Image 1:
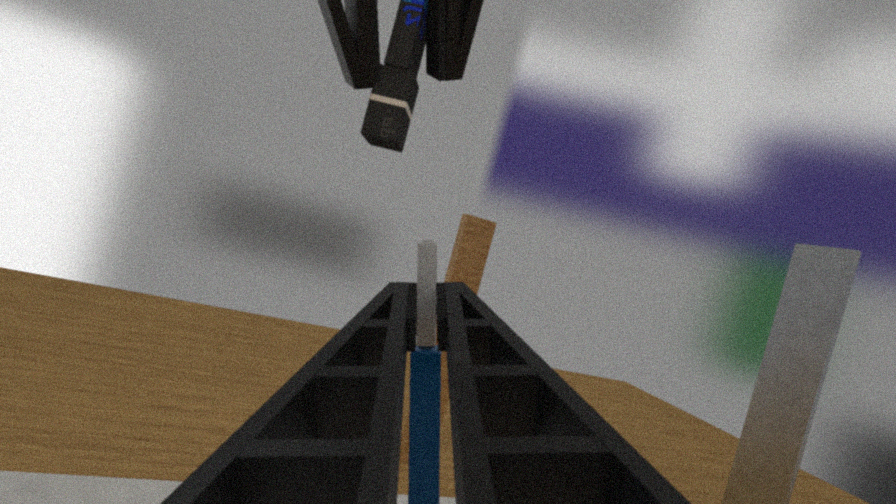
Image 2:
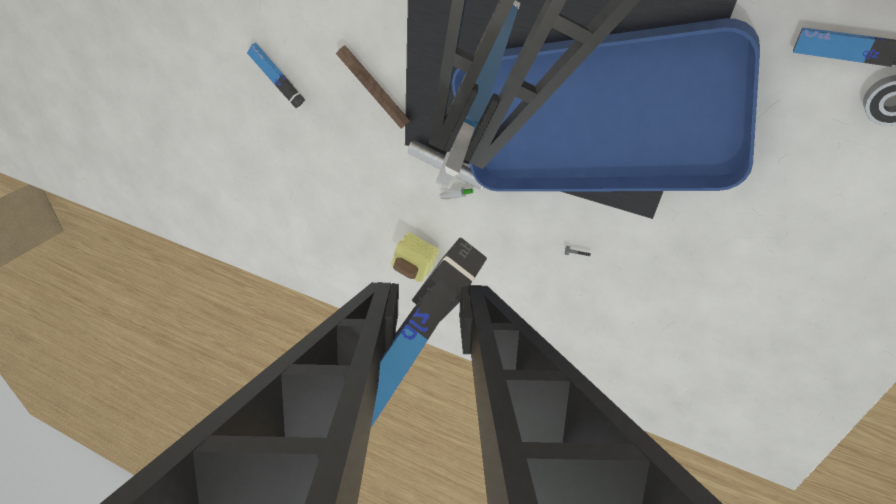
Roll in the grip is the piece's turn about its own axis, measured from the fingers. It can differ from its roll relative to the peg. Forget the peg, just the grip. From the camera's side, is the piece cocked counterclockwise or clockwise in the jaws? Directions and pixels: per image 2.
clockwise
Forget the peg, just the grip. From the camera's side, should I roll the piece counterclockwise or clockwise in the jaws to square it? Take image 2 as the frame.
counterclockwise
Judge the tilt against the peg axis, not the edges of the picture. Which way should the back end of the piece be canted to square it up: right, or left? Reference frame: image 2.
It should be canted right.
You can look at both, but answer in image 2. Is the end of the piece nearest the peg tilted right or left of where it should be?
right
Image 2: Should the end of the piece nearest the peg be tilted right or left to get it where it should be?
left
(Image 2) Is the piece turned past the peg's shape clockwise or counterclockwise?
clockwise
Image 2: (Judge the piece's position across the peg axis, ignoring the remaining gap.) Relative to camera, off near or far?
Far
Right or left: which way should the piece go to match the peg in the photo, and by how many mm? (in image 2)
Left, 11.6 mm
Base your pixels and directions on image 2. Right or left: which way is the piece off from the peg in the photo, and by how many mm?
Right, 11.6 mm
